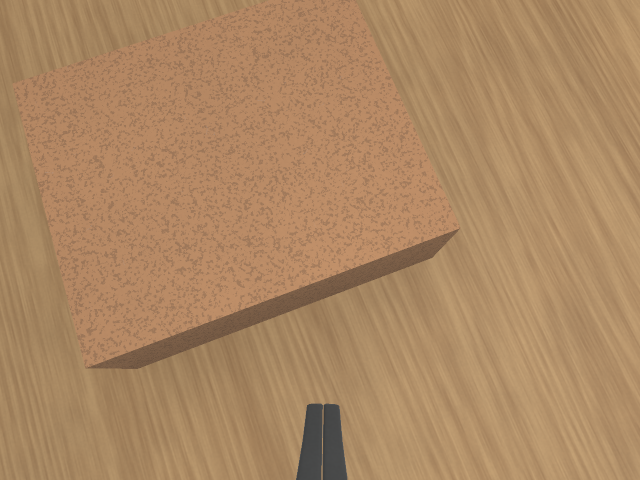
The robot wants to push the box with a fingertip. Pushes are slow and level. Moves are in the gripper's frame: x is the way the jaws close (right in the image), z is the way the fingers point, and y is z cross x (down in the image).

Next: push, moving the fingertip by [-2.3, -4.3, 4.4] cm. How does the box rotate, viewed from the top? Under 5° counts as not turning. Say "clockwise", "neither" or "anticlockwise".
neither

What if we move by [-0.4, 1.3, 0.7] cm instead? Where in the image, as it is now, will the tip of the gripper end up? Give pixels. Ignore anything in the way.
[308, 424]

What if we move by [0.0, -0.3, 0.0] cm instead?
[323, 407]

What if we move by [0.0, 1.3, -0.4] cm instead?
[322, 460]
